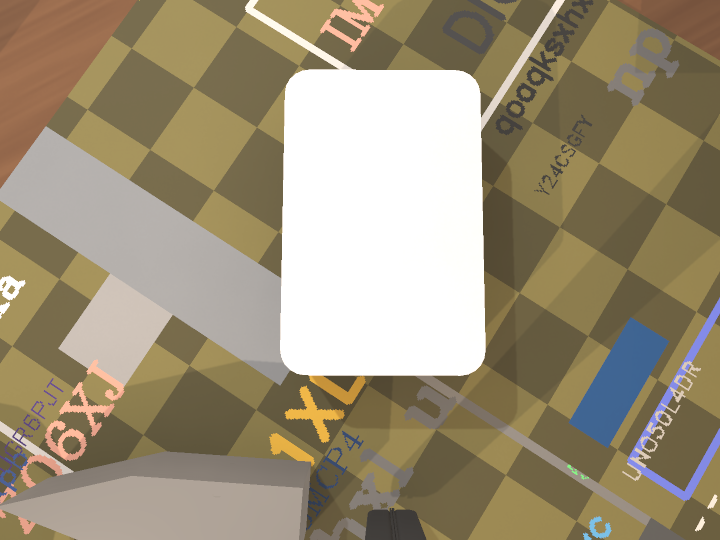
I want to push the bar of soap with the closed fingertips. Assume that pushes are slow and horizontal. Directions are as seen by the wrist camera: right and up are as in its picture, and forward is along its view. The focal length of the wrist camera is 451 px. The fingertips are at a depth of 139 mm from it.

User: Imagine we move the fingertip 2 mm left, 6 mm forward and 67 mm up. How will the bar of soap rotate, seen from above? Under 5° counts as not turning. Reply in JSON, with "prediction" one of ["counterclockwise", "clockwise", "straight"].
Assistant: {"prediction": "straight"}

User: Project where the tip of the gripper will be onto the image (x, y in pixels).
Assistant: (383, 299)

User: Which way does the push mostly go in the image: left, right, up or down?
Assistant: up

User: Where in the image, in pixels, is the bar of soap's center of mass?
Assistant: (380, 226)
